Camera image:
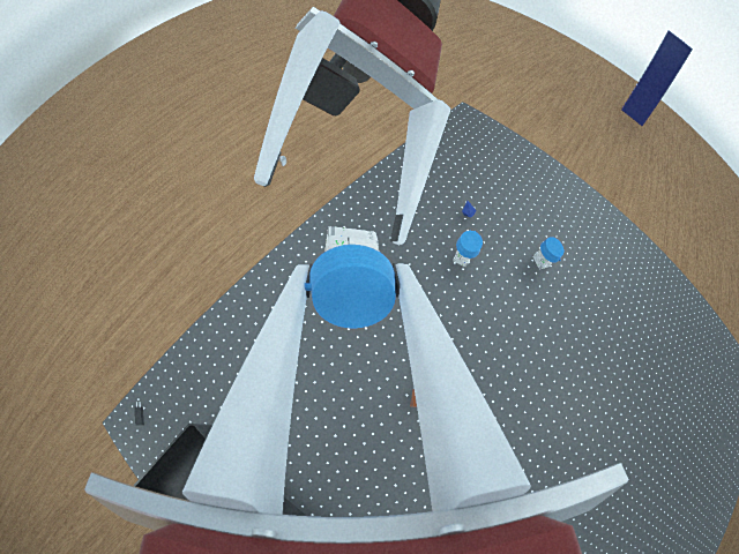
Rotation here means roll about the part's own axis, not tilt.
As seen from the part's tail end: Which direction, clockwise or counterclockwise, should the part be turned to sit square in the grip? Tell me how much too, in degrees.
counterclockwise, 9 degrees
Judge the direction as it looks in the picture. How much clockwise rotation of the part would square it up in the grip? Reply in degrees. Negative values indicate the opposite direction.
-9
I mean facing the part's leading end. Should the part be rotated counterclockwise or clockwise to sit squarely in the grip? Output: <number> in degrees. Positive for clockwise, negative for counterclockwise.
9
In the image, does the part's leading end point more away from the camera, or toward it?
away
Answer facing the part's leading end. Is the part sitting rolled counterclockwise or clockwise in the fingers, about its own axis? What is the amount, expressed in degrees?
counterclockwise, 9 degrees
